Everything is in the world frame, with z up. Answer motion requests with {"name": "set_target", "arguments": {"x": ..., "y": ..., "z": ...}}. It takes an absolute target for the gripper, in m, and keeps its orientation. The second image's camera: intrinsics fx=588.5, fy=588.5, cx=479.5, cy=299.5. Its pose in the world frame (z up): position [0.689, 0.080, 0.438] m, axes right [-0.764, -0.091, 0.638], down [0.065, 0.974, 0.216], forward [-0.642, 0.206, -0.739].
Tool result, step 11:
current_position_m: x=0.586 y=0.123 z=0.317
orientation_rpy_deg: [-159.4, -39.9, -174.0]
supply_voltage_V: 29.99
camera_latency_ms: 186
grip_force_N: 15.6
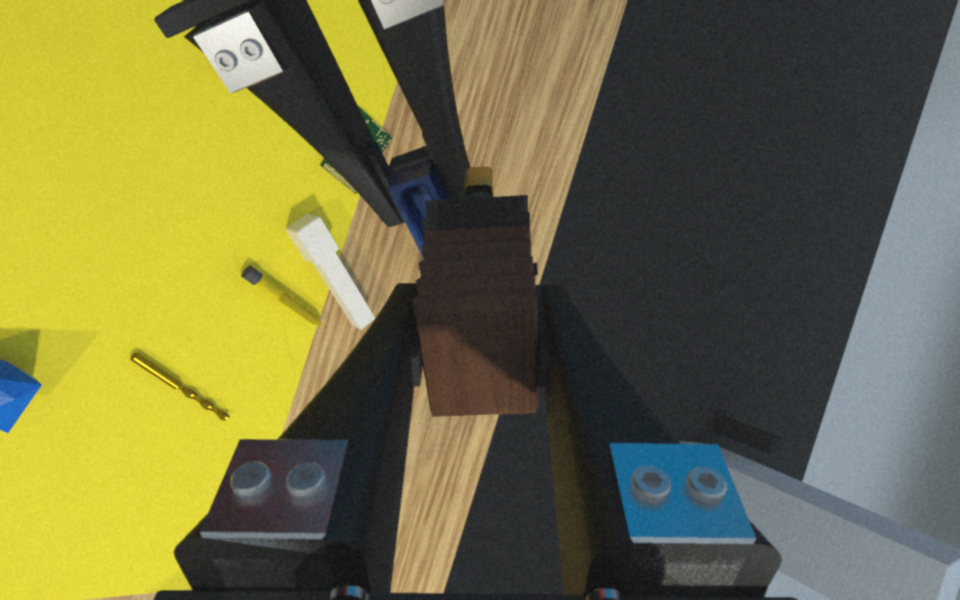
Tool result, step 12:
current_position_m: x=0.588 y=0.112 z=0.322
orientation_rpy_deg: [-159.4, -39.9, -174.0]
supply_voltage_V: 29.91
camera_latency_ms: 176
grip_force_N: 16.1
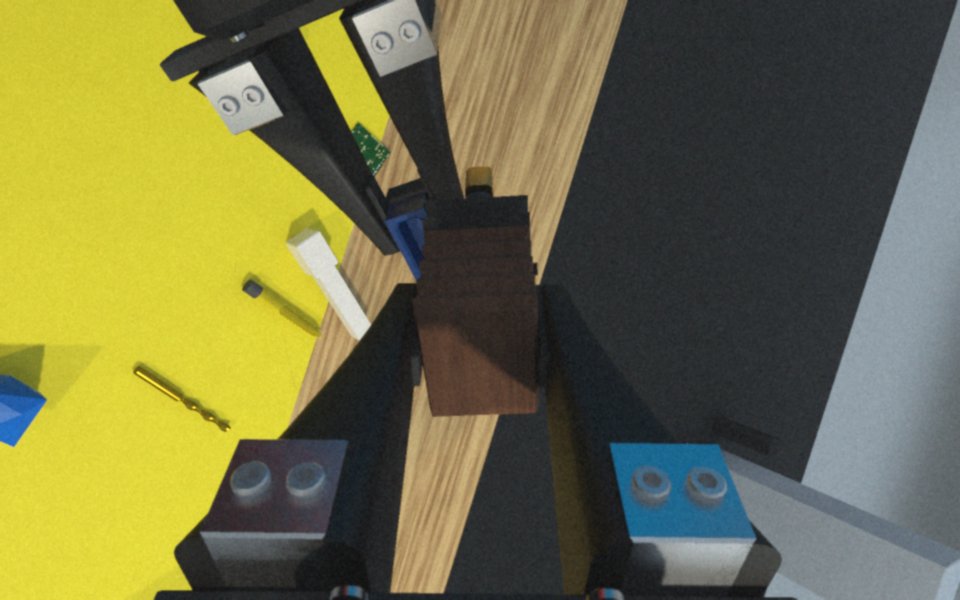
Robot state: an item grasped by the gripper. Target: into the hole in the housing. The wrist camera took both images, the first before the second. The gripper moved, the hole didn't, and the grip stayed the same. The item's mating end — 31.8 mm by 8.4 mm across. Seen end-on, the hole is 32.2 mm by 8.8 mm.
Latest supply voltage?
29.91 V
